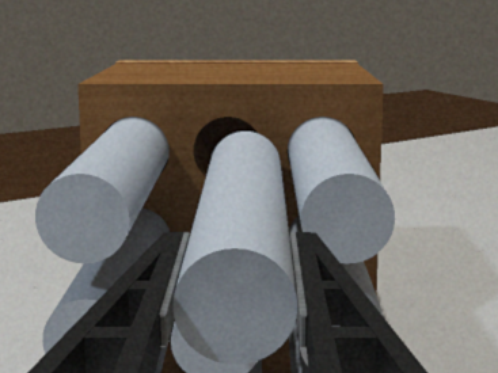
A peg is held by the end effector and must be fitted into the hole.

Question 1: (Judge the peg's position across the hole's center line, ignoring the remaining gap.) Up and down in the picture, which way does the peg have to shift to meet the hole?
Up

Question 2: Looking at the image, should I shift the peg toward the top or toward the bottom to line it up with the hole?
Shift it toward the top of the image.
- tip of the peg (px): (245, 165)
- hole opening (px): (228, 151)
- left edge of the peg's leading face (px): (210, 165)
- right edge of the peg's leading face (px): (280, 165)
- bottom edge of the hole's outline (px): (228, 184)
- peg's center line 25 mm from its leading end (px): (243, 188)
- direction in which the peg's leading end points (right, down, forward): [0.00, -0.17, 0.99]
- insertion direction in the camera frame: [0.00, -0.17, 0.99]
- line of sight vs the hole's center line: 14 degrees

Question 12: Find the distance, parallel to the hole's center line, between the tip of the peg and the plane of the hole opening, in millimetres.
Can't tell exactly from nearly end-on: about 0 to 23 mm. A look from the side would settle it.
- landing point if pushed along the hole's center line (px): (246, 158)
